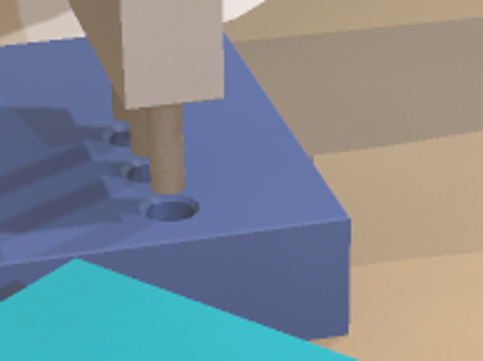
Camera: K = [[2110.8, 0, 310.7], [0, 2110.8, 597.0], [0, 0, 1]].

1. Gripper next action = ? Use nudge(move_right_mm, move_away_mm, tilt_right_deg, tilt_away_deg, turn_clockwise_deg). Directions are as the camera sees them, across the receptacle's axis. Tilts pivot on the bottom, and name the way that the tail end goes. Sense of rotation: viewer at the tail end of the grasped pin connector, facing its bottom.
nudge(0.1, -0.3, 0, 0, 0)
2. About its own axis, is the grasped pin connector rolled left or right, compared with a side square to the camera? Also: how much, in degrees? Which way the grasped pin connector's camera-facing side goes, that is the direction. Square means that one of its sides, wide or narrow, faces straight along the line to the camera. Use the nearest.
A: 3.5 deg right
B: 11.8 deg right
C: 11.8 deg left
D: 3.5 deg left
B
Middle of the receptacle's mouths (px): [149, 170]
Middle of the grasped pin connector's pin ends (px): [148, 150]
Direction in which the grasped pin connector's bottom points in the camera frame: [0.00, 0.80, 0.60]
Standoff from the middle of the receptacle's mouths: 2.9 mm
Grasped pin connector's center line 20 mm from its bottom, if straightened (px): [141, 11]
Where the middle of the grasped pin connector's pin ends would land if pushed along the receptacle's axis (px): [149, 169]
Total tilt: 0.0 deg
